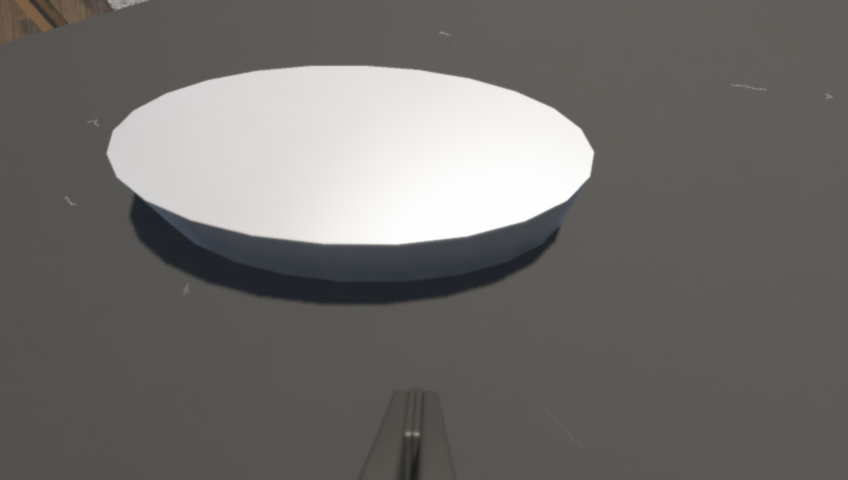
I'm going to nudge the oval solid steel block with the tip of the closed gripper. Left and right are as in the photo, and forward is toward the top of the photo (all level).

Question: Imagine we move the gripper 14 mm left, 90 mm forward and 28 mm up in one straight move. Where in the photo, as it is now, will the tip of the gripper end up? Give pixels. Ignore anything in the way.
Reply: (378, 129)

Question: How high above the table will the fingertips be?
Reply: 36 mm

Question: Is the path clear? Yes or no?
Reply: No

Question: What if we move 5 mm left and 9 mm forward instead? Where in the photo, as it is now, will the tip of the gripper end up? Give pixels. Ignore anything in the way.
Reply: (400, 377)
